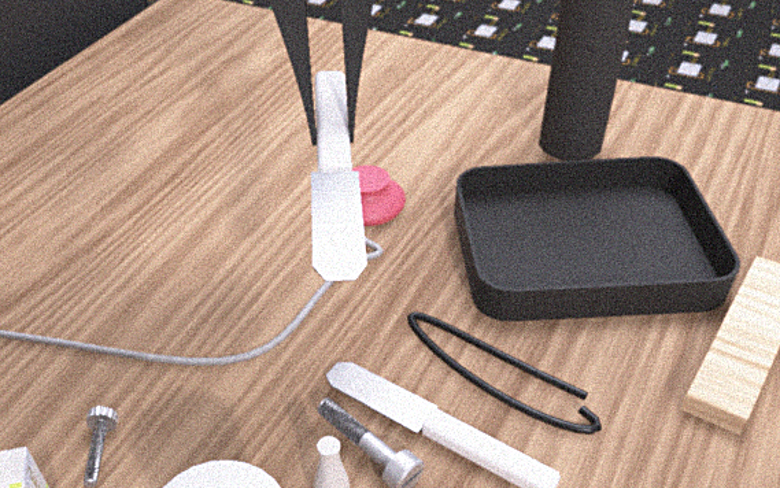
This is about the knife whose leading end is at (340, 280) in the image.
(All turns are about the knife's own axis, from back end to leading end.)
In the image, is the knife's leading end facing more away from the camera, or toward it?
Toward

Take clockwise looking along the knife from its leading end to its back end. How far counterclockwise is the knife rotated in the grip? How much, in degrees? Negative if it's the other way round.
-5
